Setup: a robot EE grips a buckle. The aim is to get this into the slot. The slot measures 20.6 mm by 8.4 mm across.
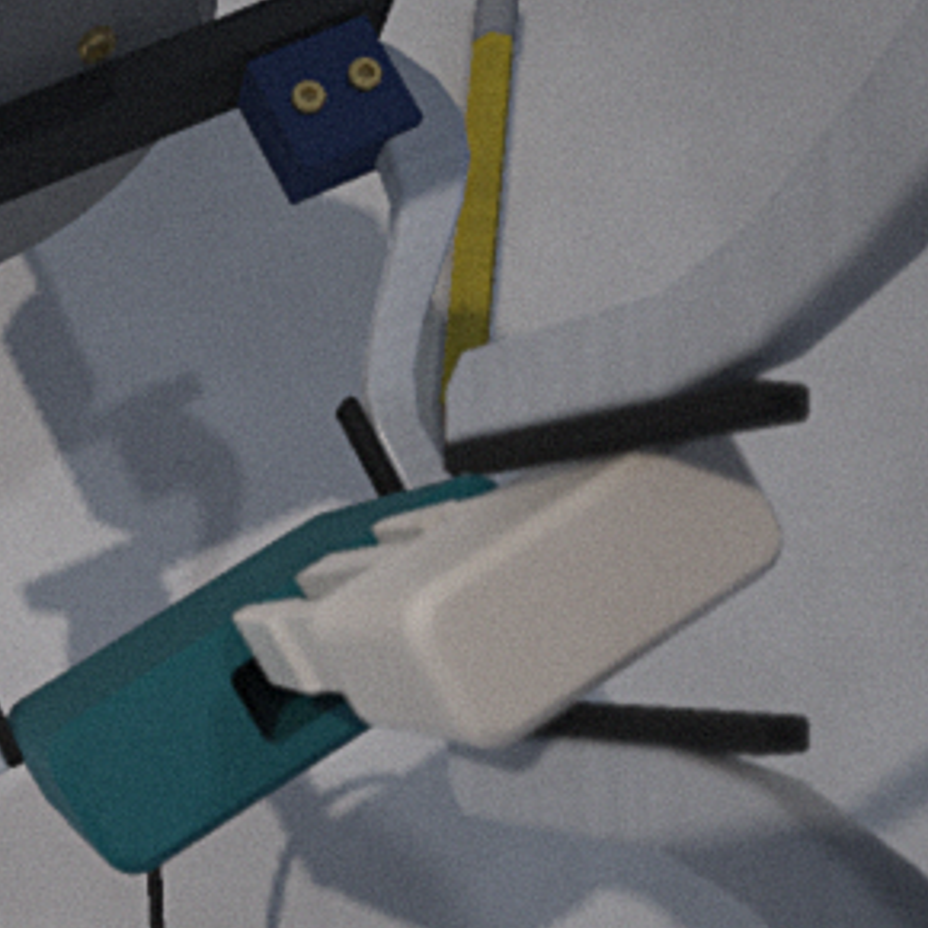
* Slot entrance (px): [336, 655]
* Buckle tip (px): [331, 600]
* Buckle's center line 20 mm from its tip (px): [425, 593]
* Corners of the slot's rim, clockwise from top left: [224, 674], [402, 561], [445, 636], [269, 750]
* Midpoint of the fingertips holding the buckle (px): [463, 585]
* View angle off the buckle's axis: 21 deg
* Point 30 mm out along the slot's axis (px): [489, 663]
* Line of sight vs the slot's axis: 21 deg
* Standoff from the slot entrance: 3 mm
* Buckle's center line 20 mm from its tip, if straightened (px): [424, 594]
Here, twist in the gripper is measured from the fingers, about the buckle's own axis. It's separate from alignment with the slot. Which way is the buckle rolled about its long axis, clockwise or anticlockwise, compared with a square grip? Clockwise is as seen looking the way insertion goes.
Anticlockwise
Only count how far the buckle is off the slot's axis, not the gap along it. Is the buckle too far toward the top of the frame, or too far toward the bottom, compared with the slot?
Too far toward the top
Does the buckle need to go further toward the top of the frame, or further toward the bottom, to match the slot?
Further toward the bottom
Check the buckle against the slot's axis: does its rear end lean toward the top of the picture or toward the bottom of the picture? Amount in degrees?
0 deg
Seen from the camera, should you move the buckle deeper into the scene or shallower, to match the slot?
Deeper
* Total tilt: 0 deg
